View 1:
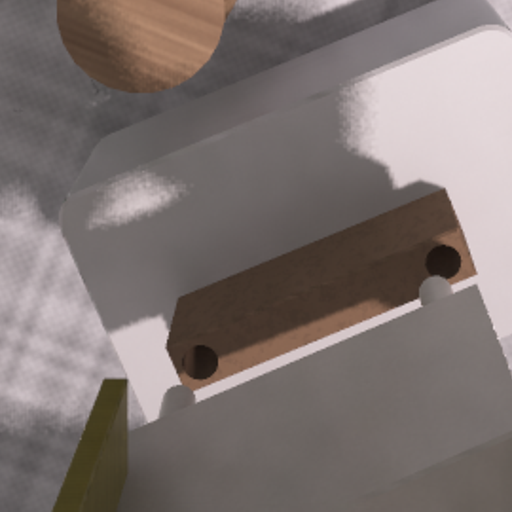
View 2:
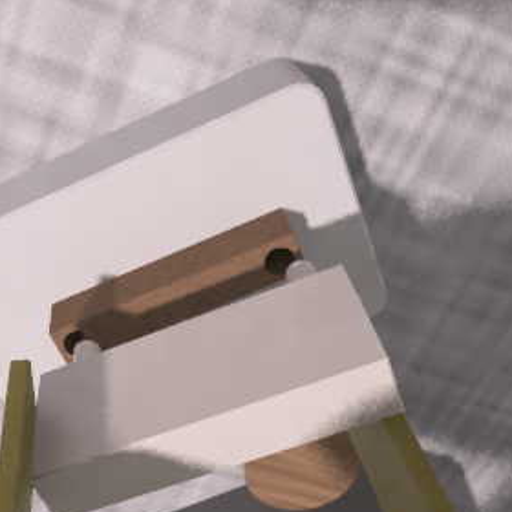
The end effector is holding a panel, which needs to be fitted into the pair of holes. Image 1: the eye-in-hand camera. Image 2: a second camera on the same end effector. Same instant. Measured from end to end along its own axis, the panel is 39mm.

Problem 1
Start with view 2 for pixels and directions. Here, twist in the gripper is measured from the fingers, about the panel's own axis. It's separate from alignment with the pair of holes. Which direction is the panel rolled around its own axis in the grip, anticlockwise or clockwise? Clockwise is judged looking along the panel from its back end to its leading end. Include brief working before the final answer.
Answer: Across its leading end, its midline runs from [75, 353] to [313, 266]
Square in the fingers, that would run from [63, 316] to [317, 307]
So it's rolled about 22° anticlockwise
Final answer: Anticlockwise
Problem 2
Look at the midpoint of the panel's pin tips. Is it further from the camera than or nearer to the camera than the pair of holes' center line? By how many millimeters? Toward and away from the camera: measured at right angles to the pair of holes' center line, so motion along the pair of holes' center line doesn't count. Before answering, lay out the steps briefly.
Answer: View 2: leading end at [190, 311], pair of holes at [176, 303]
View 1: leading end at [308, 344], pair of holes at [321, 312]
Let g be the gap along the axis, d the offset away from view 2's camera, and s the offset to the right in view 2
s ≈ 2.4 mm
In view 2 it looks 2.0 mm out along the axis: 0.49 g + 0.87 d - 0.01 s = 2.0
In view 1 it looks 4.3 mm out along the axis: 0.57 g - 0.81 d + 0.12 s = 4.3
Solving: g = 5.7 mm, d = -0.9 mm
Final answer: Nearer, 0.9 mm
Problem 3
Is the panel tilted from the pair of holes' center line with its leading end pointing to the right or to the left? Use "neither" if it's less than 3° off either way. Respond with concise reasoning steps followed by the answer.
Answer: Leading end at [190, 311]
30 mm back along its center line: [204, 411]
If it were straight, that would be at [208, 403]
The difference has a component of 5.0 px to the left
At about 6.25 px/mm, that's 5.0 / 6.25 = 0.8 mm
Its back end leans asin(0.8 / 30) = 2° that way, so its leading end points to the right
Final answer: neither
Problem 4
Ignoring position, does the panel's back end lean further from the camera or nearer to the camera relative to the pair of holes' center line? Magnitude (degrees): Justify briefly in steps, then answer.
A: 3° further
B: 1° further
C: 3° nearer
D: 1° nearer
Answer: If it were straight, the panel would be seen about 30° from end-on
It's seen about 33° from end-on
Its back end leans 33 - 30 = 3° further from the camera, so its leading end points nearer to the camera
Final answer: A
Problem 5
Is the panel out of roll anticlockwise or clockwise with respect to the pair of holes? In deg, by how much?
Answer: Clockwise, 1°
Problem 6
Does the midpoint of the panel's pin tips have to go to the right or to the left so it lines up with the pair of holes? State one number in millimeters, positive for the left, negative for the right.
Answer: +2.4
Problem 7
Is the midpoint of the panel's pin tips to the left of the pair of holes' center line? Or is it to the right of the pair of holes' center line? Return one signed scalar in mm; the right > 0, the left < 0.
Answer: +2.4
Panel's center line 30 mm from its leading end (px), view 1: [311, 505]
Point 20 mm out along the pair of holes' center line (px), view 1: [323, 406]
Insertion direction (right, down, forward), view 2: [-0.02, -0.52, 0.86]
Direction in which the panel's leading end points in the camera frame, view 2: [0.00, -0.56, 0.83]
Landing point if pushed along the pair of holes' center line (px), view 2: [187, 297]
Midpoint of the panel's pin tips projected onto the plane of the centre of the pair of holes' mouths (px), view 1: [308, 319]
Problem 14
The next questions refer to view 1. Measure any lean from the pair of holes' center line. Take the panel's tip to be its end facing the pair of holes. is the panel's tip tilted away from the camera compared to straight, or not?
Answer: yes
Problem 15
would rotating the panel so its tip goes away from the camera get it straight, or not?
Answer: no
